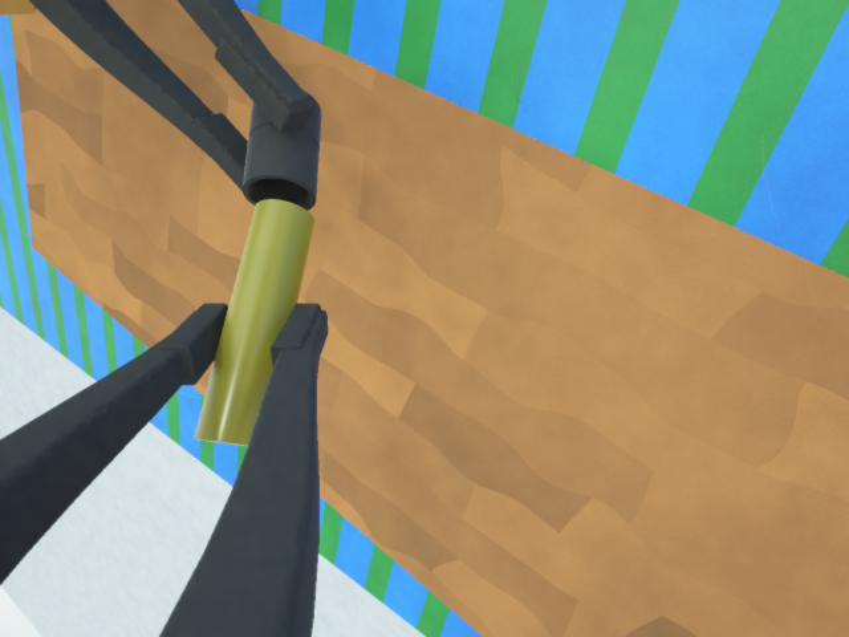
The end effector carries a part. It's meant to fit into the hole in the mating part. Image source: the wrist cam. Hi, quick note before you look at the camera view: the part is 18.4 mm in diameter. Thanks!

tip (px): (285, 215)
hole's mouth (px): (280, 196)
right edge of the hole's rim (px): (310, 200)
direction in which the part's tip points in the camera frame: [0.12, -0.94, 0.31]
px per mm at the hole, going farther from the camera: 1.7
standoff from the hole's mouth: 4.4 mm
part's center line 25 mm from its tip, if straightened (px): (279, 290)
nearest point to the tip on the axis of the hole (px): (278, 208)
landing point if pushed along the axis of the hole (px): (286, 203)
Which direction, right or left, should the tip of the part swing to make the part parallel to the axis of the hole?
left
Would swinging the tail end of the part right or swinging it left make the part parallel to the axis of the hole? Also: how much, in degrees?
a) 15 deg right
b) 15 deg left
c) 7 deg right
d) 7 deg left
c
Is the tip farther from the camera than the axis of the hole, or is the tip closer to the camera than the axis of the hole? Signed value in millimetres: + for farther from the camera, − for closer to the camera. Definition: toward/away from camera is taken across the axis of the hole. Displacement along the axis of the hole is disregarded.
3.8
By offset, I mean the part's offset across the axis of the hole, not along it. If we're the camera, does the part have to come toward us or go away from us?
toward us
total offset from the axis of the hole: 4.3 mm
